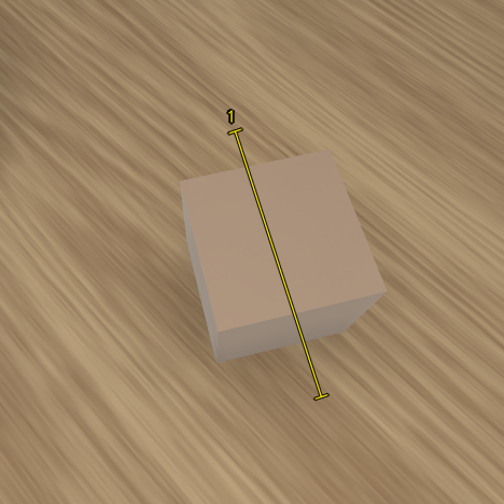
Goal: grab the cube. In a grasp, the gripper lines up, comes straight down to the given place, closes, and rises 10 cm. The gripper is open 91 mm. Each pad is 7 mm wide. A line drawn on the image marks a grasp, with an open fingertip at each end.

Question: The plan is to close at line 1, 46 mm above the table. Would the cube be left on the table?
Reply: No.
